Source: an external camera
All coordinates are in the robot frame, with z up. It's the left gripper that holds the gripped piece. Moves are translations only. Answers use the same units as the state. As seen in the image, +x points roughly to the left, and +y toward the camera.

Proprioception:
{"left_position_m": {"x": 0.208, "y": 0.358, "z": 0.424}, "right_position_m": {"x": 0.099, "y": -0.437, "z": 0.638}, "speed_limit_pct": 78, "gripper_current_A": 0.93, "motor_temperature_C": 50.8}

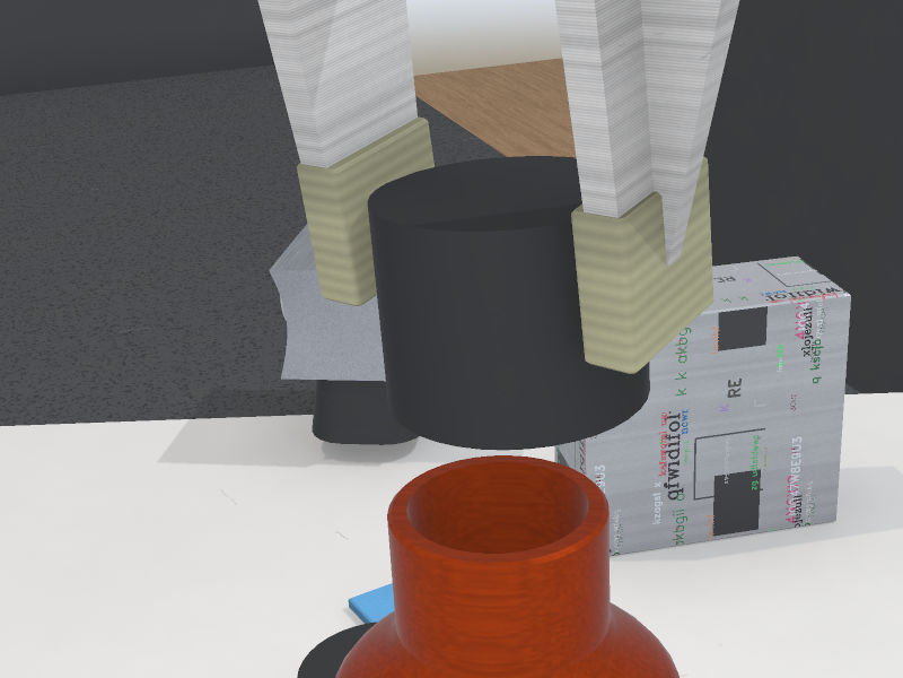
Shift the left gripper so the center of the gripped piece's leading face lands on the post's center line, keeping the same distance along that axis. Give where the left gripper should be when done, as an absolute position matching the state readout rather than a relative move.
{"x": 0.212, "y": 0.362, "z": 0.424}
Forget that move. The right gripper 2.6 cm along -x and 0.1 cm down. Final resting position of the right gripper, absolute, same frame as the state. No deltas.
{"x": 0.073, "y": -0.437, "z": 0.637}
